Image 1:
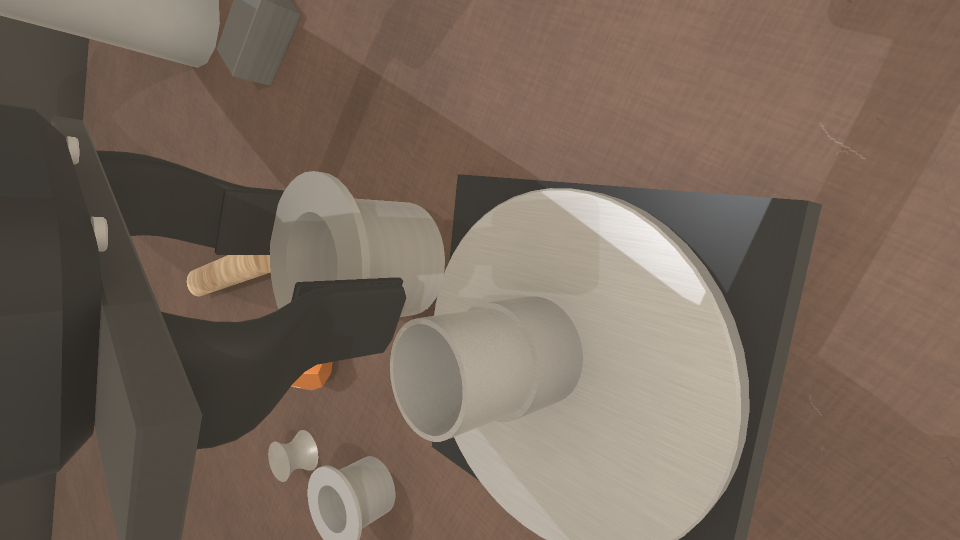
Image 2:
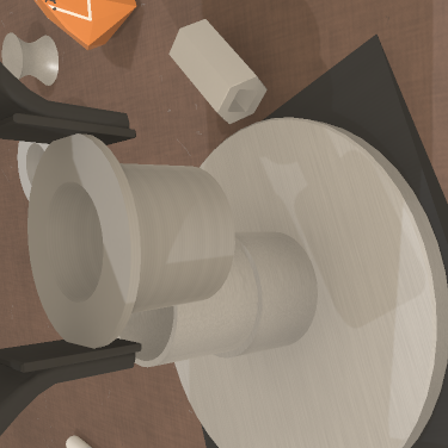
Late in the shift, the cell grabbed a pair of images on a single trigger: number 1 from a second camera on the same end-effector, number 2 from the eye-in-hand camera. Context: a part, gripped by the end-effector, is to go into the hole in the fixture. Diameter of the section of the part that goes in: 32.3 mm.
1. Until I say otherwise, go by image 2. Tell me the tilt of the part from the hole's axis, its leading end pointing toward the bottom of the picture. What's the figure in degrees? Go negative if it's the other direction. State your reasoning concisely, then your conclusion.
Leading end at [189, 234]
20 mm back along its center line: [114, 239]
If it were straight, that would be at [113, 234]
The difference has a component of 4.8 px toward the bottom of the picture
At about 4.67 px/mm, that's 4.8 / 4.67 = 1.0 mm
Its rear end leans asin(1.0 / 20) = 3° that way, so its leading end points toward the top of the picture
Answer: -3
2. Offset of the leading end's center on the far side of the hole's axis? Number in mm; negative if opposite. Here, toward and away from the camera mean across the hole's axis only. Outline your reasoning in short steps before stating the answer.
Image 2: leading end at [189, 234], hole at [140, 303]
Image 1: leading end at [405, 259], hole at [424, 379]
Let g be the gap along the axis, d the offset away from image 2's camera, and s the offset downward in image 2
s ≈ -17.1 mm
In image 2 it looks -12.7 mm out along the axis: 0.86 g + 0.51 d + 0.03 s = -12.7
In image 1 it looks -34.1 mm across the axis (down is positive): 0.71 d + 0.7 s = -34.1
Solving: g = 4.3 mm, d = -31.2 mm
Answer: -31.2
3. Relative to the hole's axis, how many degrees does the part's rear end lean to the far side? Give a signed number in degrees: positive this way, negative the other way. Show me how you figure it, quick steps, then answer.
Leading end at [189, 234]
20 mm back along its center line: [114, 239]
If it were straight, that would be at [113, 234]
The difference has a component of 0.9 px to the near side
At about 2.34 px/mm, that's 0.9 / 2.34 = 0.4 mm
Its rear end leans asin(0.4 / 20) = 1° that way, so its leading end points to the far side
Answer: -1
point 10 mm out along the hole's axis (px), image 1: [396, 386]
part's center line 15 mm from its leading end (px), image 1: [361, 261]
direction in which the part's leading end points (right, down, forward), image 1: [0.67, -0.05, 0.74]
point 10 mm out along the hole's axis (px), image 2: [108, 306]
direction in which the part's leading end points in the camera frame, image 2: [0.70, -0.07, 0.71]
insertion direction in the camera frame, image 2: [0.71, -0.02, 0.70]
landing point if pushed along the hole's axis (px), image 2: [204, 234]
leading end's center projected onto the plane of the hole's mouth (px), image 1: [417, 258]
